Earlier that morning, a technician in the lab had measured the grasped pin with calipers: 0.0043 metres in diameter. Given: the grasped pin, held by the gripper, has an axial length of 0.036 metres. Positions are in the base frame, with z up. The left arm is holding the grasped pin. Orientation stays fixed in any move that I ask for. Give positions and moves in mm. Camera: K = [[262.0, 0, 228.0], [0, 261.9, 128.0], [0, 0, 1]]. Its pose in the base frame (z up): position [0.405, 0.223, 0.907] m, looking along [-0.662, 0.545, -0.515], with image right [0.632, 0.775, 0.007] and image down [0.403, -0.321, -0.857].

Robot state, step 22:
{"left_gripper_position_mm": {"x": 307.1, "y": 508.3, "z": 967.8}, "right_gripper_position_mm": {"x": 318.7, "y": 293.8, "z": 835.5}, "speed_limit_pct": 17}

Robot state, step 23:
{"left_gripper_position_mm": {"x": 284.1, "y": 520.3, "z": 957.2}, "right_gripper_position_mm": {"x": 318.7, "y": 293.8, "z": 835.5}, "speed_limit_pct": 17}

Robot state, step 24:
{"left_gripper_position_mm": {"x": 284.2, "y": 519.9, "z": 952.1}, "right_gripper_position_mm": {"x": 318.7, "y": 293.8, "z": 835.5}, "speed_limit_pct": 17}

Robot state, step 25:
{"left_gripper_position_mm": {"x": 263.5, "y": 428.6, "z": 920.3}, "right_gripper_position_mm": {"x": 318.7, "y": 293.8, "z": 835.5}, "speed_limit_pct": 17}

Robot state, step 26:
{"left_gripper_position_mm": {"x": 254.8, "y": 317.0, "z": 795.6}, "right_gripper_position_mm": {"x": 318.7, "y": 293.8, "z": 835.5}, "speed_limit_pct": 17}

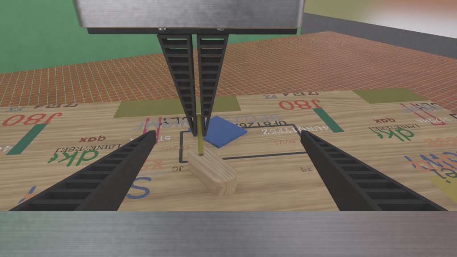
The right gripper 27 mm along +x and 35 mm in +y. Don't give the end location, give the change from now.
{"x": 27.0, "y": 35.0, "z": 0.0}
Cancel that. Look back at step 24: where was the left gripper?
{"x": 284.2, "y": 519.9, "z": 952.1}
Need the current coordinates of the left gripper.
{"x": 254.8, "y": 317.0, "z": 795.6}
